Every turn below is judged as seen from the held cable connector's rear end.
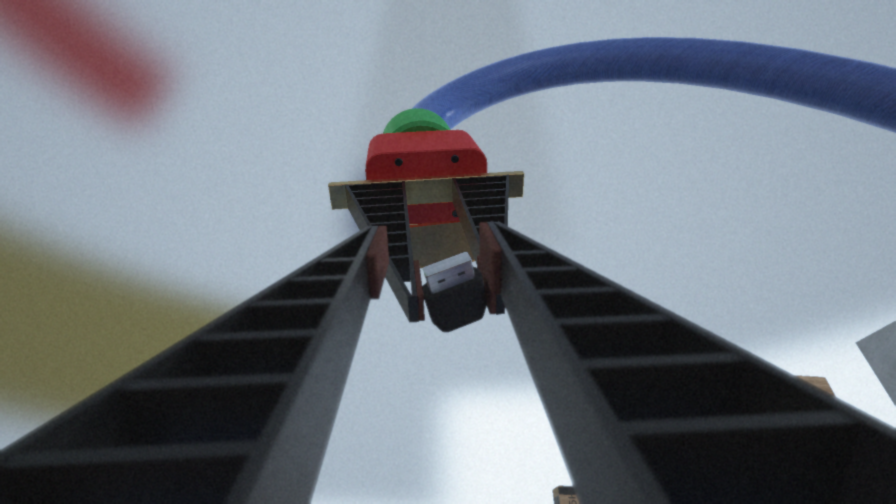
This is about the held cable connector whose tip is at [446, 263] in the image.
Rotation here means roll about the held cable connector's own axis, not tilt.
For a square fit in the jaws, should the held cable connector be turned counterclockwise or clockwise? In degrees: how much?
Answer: counterclockwise, 12 degrees
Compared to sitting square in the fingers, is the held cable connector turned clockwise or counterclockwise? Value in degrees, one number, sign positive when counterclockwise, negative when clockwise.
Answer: -12
